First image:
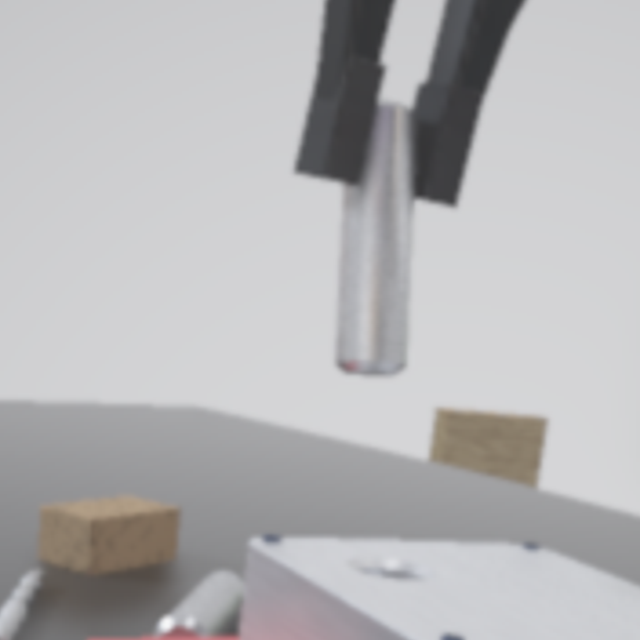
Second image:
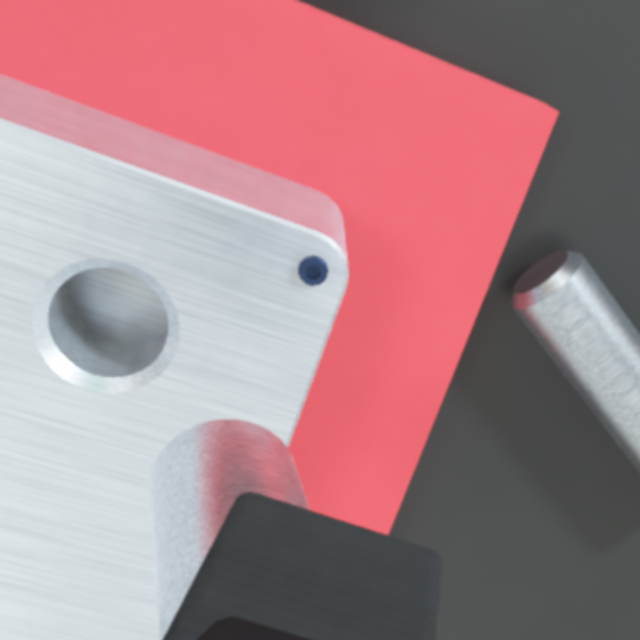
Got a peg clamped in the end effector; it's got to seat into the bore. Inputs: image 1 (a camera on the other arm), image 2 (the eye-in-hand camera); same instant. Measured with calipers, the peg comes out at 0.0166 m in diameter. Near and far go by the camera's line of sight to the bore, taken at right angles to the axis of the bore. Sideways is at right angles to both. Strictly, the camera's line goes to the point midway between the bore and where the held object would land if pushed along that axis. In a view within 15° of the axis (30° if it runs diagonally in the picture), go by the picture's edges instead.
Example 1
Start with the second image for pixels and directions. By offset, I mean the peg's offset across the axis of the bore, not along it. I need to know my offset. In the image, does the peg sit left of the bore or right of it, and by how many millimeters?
Right of it, 20 mm

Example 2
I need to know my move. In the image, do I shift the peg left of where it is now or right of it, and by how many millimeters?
Left of it, 20 mm

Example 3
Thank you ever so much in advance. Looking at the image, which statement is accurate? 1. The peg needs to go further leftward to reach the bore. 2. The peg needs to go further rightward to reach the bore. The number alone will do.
1

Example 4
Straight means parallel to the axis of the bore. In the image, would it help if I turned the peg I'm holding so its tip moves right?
Yes
